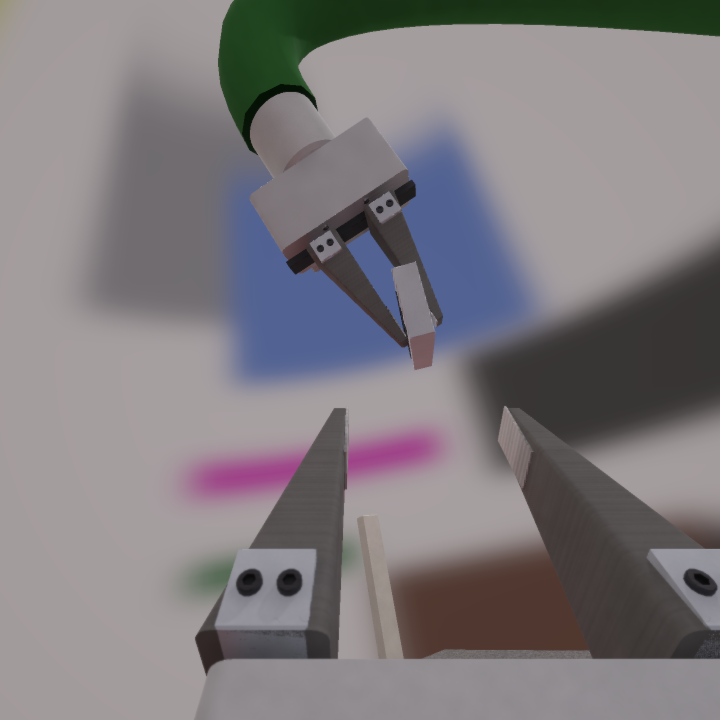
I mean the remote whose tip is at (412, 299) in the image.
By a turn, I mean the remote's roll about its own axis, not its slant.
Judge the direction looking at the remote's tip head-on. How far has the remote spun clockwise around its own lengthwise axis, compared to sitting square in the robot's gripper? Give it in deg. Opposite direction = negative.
18

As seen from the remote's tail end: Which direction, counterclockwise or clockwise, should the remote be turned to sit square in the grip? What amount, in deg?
18 degrees clockwise

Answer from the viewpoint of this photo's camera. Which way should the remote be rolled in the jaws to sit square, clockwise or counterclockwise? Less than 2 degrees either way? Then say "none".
Counterclockwise

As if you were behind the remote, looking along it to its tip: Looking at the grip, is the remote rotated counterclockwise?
Yes
